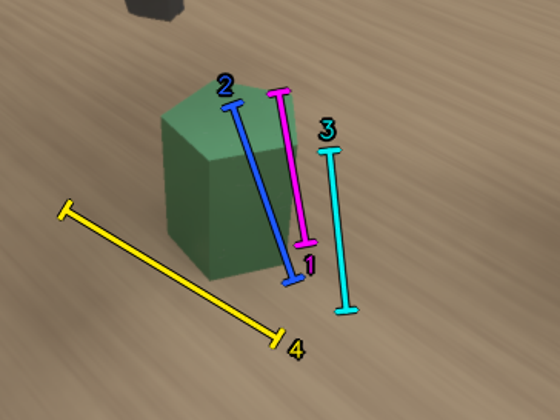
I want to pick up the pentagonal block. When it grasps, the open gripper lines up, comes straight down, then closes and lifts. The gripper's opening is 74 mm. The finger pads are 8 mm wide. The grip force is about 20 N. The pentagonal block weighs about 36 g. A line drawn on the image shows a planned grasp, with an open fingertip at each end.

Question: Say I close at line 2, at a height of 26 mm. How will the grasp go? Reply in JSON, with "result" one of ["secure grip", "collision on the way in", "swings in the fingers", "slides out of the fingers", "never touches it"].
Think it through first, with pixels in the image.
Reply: Open fingertips: (232, 105) and (293, 280)
Way in: clear.
The fingers overlap it by 17 mm from their tips.
Width at the pads: 30 mm
Once gripped, the pads press on it about 20° from head-on.
Weight: about 36 g
Center of mass: (233, 180), 6 mm horizontally from the middle of where it's gripped
The pads can hold that.
Answer: {"result": "secure grip"}
